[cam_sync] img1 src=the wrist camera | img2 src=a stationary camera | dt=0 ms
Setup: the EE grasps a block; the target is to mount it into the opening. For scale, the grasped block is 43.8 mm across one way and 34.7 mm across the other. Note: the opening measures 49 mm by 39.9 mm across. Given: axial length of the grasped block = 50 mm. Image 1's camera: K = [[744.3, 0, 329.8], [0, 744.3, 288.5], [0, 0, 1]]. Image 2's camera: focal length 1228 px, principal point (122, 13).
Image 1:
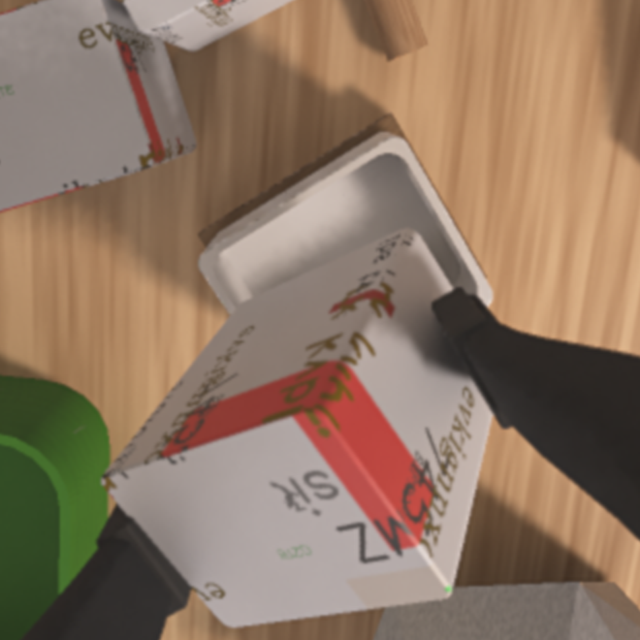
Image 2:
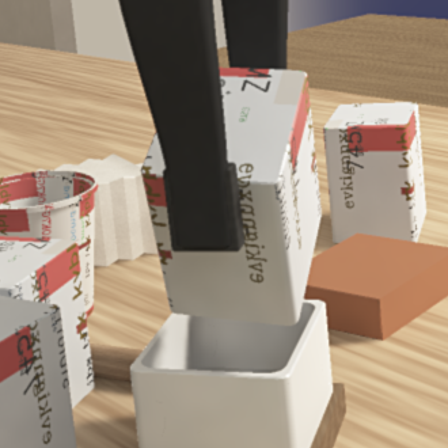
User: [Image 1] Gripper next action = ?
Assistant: Swing the block's tail end 19 degrees right and 18 degrees up in the image, pivoting on its leading end. Move the block 2.9 mm left and 6.5 mm up in the image. Then push it straight in.

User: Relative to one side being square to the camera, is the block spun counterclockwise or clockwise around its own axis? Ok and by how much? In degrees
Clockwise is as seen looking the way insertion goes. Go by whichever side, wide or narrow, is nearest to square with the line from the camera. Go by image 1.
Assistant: 35 degrees clockwise

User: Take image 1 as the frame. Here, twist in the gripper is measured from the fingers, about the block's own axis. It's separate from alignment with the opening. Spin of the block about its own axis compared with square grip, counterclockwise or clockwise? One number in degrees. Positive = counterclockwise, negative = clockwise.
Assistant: 1
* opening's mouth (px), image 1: (346, 280)
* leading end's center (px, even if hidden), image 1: (364, 338)
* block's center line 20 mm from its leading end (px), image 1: (331, 402)
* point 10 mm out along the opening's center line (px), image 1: (348, 291)
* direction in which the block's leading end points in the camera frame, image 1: [0.32, -0.51, 0.80]
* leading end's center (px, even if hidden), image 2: (247, 259)
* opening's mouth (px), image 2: (231, 333)
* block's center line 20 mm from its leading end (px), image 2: (239, 206)
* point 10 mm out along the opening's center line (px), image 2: (228, 299)
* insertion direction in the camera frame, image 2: [0.11, 0.99, 0.13]
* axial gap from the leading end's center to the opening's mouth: 22.0 mm
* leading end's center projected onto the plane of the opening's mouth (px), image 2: (255, 335)
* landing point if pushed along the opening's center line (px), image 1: (359, 308)

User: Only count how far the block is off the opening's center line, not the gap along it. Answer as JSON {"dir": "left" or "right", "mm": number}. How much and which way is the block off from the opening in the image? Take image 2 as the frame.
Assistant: {"dir": "right", "mm": 6.5}
